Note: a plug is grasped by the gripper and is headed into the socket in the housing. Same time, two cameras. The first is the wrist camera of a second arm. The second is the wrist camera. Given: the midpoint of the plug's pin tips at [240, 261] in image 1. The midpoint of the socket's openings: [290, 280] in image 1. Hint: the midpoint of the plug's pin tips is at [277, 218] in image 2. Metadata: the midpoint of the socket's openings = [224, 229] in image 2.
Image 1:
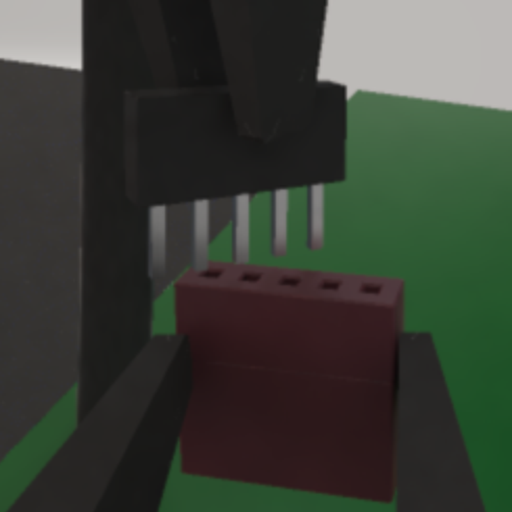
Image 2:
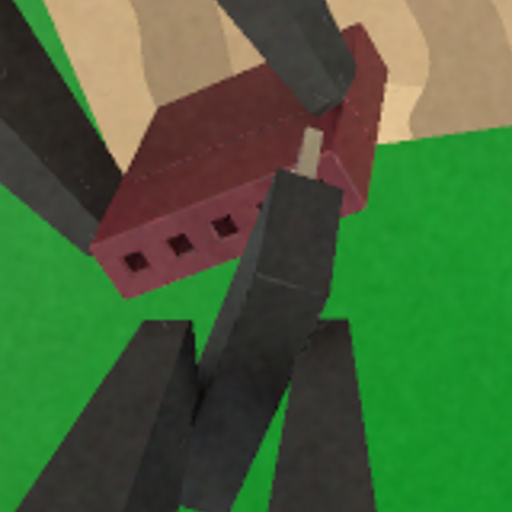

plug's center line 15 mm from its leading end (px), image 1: [240, 186]
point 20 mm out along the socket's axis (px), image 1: [289, 181]
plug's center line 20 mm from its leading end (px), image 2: [257, 318]
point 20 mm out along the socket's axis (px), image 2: [193, 320]
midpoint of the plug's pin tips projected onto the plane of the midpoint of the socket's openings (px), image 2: [281, 205]
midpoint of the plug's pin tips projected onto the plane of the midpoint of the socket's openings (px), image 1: [240, 276]
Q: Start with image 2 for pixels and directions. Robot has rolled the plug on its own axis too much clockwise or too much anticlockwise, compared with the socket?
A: anticlockwise
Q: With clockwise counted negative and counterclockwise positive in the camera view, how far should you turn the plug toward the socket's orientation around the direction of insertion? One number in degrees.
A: -42°
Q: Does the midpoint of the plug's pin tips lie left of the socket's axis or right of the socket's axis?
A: right
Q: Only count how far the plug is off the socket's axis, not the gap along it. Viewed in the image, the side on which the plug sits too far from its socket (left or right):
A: Right
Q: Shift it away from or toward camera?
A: Away
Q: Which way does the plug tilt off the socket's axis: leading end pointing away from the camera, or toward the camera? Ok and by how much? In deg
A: toward, 3°
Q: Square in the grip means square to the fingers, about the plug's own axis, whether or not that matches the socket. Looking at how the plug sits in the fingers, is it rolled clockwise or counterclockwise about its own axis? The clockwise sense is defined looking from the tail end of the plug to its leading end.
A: clockwise
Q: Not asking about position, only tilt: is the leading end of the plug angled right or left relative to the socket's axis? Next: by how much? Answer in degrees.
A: left, 3°
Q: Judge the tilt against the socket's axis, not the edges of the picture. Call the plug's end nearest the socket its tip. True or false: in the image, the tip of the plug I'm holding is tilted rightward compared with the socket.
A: False
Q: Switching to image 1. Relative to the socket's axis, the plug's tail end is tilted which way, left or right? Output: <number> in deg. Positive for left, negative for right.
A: -1
